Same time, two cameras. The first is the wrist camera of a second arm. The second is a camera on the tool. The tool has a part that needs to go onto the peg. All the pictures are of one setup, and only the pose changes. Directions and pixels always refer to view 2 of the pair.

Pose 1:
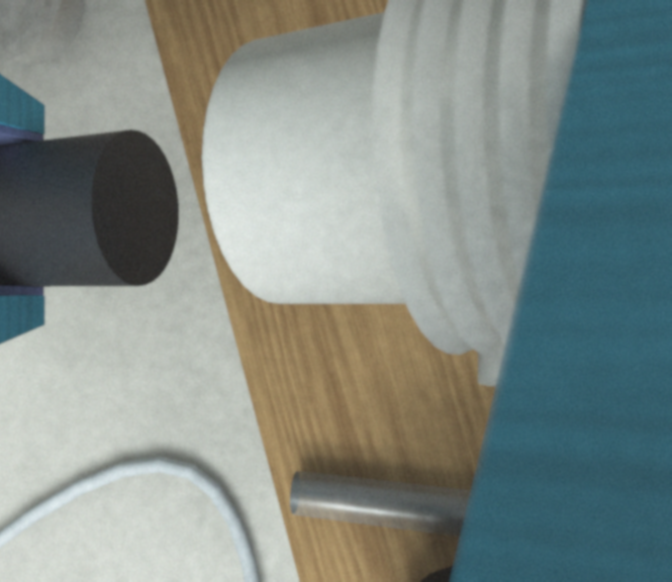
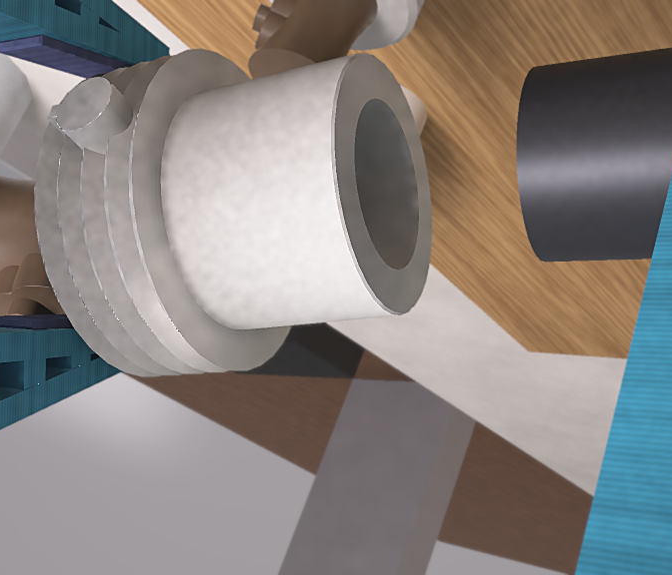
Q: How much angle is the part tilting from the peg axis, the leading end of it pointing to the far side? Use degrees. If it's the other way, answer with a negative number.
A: 3
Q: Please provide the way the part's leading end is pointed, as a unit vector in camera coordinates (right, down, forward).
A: [0.88, -0.10, -0.46]

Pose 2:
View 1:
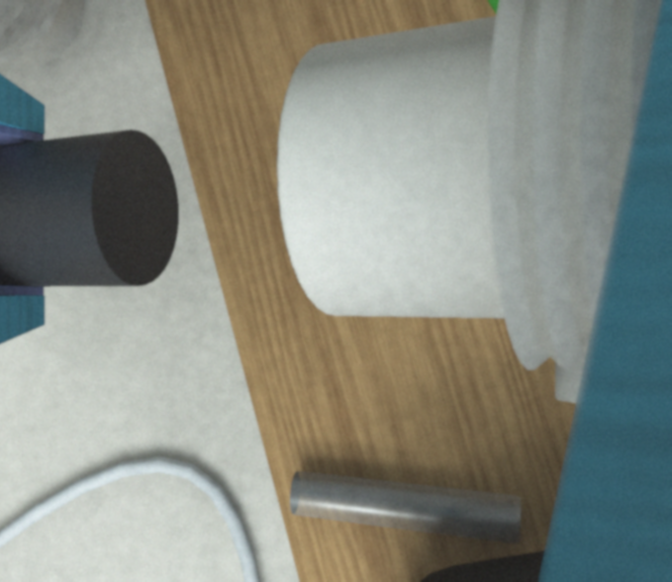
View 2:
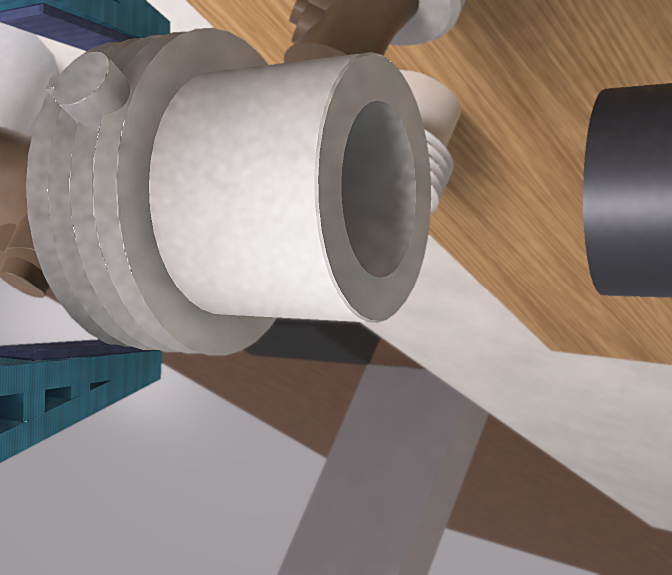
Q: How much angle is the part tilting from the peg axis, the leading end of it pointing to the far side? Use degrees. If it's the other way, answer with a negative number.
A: 0
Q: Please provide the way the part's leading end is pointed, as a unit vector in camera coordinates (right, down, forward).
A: [0.86, 0.03, -0.52]
